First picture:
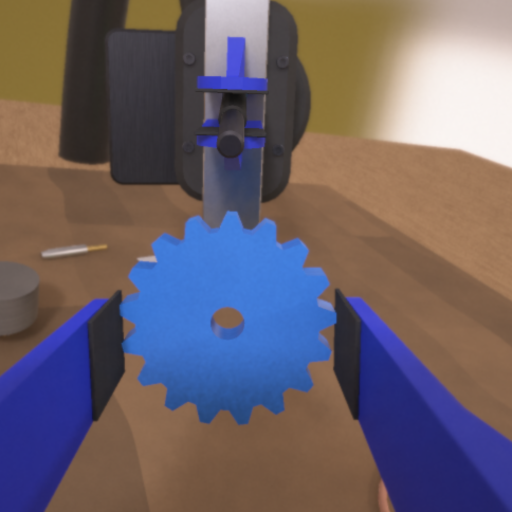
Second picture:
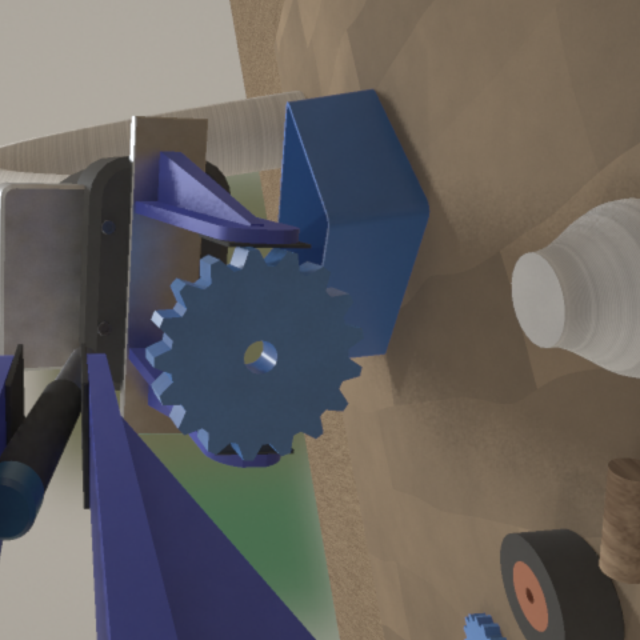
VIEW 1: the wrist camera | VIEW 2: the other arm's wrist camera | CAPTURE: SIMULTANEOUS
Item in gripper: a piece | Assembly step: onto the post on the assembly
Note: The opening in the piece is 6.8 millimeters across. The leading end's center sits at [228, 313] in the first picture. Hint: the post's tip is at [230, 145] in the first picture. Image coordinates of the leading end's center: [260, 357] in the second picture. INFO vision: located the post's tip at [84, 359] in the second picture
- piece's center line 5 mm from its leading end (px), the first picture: [227, 320]
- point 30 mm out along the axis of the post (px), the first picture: [226, 196]
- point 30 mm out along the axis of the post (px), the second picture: [103, 326]
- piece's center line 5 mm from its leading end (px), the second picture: [251, 350]
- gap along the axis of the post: 8.0 mm
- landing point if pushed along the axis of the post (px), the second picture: [265, 368]
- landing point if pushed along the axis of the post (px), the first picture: [229, 294]
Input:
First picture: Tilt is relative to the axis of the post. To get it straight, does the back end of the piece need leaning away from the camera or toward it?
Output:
Away from the camera
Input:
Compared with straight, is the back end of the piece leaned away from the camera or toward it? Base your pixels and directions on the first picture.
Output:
Toward the camera
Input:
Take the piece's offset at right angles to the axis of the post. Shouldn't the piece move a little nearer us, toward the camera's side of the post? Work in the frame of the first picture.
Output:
Yes
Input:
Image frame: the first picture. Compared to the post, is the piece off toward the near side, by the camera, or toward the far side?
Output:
Toward the far side, 33.8 mm.
